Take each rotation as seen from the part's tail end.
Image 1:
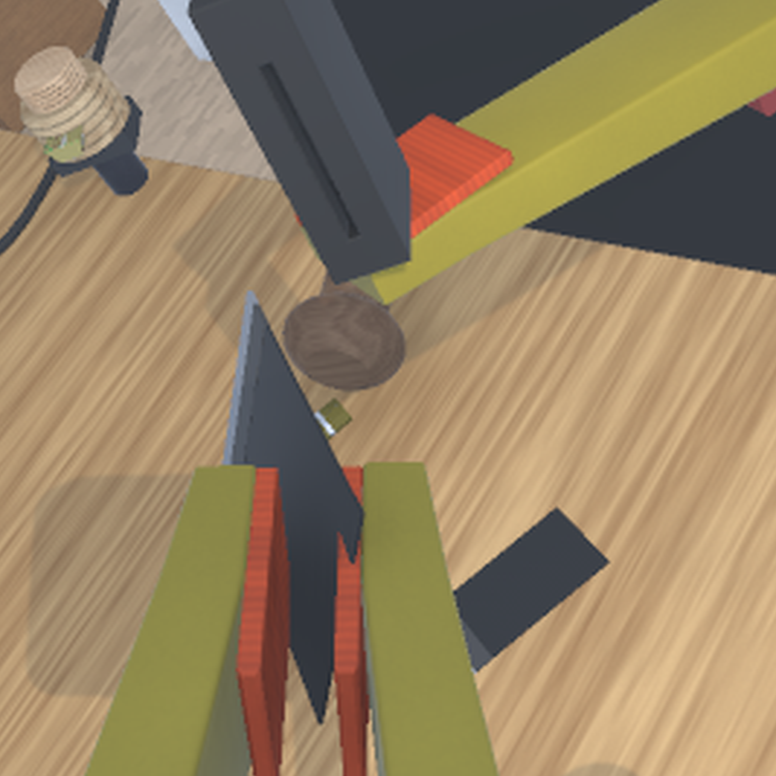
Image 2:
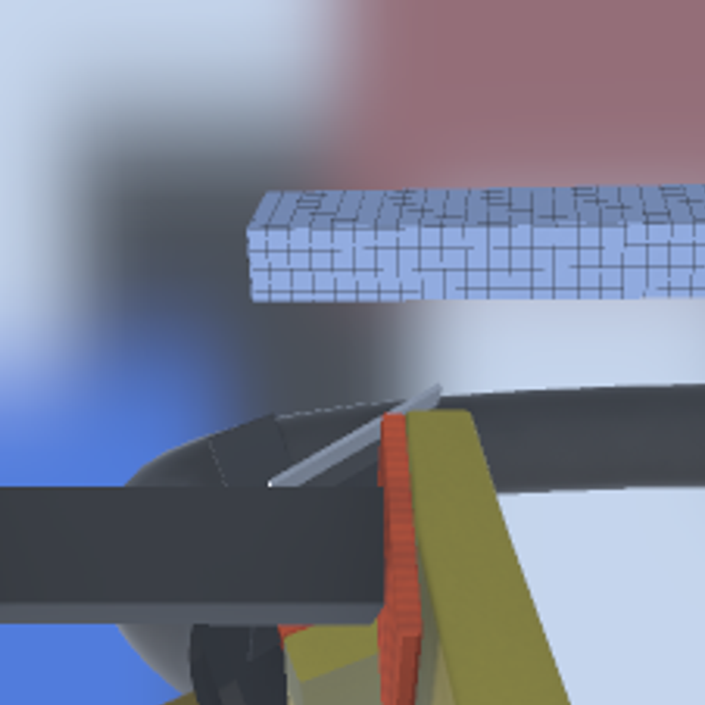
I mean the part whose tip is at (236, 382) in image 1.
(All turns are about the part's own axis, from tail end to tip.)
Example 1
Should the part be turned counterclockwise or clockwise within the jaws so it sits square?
counterclockwise
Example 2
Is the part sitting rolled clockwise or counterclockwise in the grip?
clockwise
